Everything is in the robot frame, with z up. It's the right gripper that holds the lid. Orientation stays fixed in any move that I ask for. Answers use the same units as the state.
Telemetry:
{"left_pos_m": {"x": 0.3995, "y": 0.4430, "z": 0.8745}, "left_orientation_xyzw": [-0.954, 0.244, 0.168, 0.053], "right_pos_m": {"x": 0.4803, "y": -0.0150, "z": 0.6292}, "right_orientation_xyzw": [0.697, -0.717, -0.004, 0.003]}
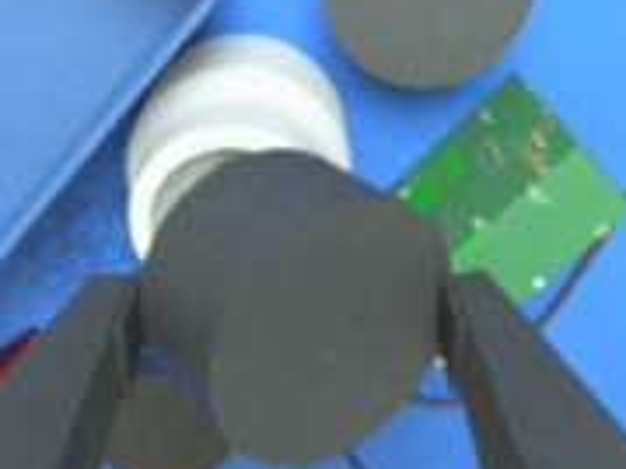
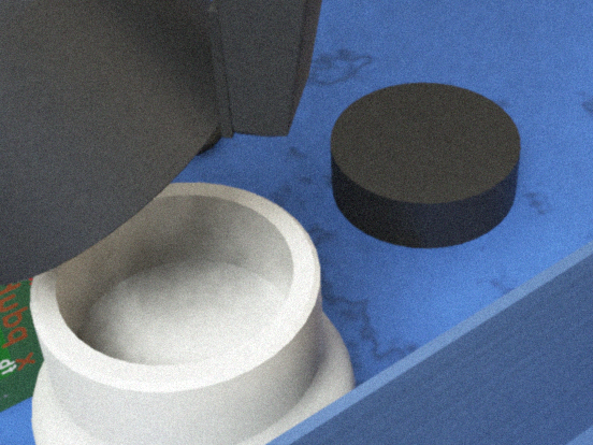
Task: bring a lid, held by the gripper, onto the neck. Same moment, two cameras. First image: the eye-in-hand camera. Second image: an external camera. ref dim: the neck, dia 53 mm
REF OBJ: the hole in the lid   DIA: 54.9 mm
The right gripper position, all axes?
{"x": 0.4803, "y": -0.0150, "z": 0.6292}

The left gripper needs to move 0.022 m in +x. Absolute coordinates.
{"x": 0.4215, "y": 0.4430, "z": 0.8745}

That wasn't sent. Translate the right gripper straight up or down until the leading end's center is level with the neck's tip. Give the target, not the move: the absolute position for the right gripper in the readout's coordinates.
{"x": 0.4803, "y": -0.0150, "z": 0.5978}
